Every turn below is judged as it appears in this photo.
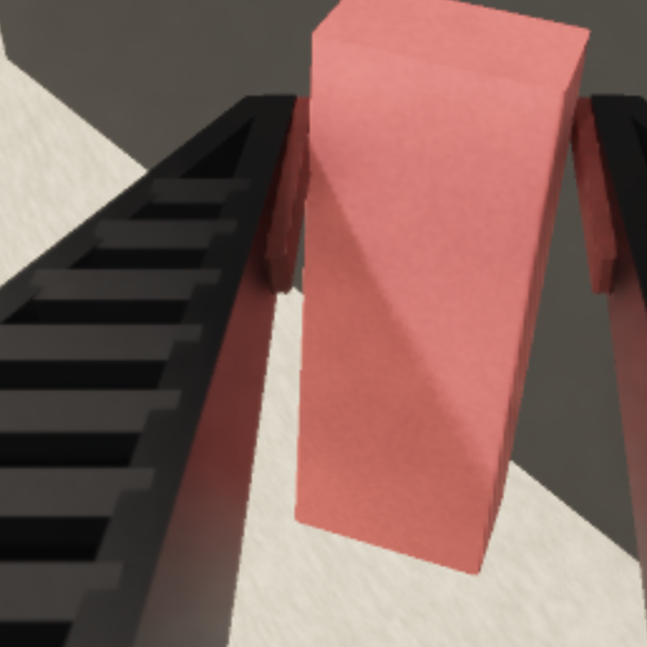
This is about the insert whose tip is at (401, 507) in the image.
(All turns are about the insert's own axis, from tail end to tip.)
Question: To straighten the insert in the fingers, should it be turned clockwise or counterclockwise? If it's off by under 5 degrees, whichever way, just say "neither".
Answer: Counterclockwise
